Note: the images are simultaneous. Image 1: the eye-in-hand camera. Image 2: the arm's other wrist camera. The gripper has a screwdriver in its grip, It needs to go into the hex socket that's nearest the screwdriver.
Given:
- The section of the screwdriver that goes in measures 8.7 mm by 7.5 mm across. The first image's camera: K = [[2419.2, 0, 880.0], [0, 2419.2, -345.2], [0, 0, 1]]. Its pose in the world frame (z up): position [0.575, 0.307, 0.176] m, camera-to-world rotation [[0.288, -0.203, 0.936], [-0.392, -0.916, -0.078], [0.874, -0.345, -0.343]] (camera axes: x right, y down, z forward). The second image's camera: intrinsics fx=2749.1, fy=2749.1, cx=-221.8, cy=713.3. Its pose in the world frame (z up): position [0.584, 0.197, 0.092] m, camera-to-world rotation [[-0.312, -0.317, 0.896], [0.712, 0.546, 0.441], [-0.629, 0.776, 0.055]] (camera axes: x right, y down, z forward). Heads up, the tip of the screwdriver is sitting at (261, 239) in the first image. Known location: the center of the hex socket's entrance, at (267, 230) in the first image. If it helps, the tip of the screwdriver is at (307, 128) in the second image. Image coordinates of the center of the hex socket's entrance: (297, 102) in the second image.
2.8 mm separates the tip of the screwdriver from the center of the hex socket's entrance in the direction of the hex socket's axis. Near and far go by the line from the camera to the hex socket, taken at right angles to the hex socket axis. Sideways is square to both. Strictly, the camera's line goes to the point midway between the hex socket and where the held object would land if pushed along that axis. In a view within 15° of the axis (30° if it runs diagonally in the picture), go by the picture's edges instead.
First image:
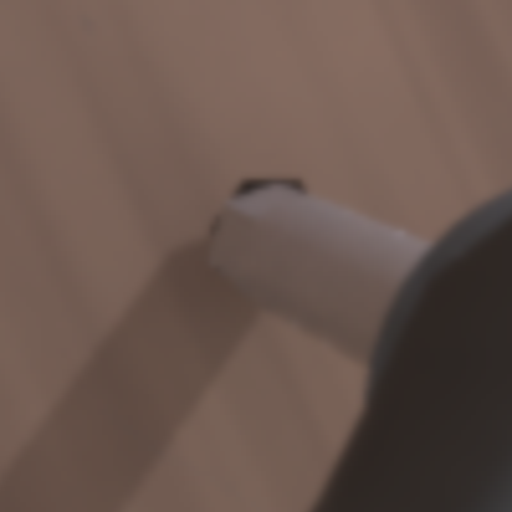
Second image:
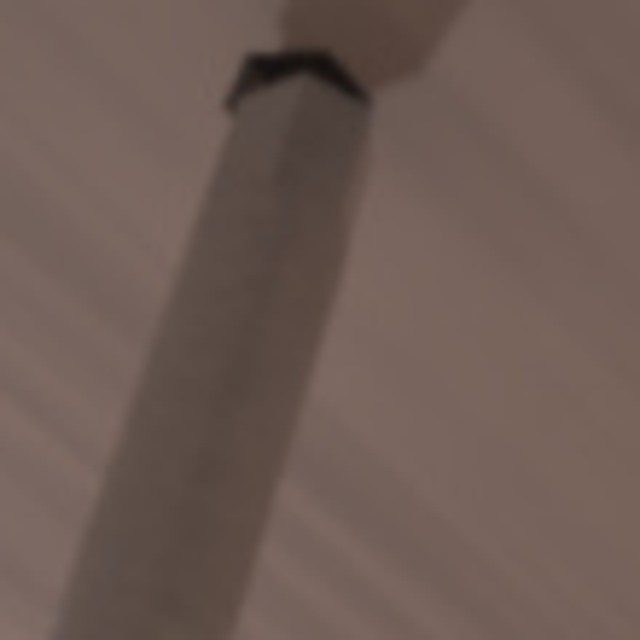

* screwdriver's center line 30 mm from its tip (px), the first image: (389, 301)
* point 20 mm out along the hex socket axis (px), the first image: (342, 250)
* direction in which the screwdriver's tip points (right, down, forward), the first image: [-0.50, 0.07, 0.86]
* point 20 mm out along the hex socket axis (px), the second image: (231, 354)
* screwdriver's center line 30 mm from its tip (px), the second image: (183, 505)
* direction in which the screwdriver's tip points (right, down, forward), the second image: [0.32, -0.76, 0.57]
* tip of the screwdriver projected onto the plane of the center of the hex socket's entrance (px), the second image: (316, 95)
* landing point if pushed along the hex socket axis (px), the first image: (252, 236)

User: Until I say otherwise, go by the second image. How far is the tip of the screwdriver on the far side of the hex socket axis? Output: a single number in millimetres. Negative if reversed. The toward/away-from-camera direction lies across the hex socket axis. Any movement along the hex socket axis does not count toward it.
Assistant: -1

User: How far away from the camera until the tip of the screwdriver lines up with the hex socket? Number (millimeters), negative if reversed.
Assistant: 1

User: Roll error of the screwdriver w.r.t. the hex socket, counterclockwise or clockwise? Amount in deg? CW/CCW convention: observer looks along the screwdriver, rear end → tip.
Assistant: counterclockwise, 21°

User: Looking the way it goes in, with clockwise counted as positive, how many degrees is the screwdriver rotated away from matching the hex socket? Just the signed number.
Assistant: -21

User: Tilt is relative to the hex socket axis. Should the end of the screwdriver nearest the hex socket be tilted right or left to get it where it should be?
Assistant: left

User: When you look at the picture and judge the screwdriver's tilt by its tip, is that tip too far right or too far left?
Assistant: The tip is too far right.

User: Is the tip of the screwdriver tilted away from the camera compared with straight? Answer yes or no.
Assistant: yes

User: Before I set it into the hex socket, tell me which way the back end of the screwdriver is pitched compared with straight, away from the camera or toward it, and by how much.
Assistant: Toward the camera by 3°

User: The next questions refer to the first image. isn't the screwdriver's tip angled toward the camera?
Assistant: yes

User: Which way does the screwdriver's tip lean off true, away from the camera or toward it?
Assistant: Toward
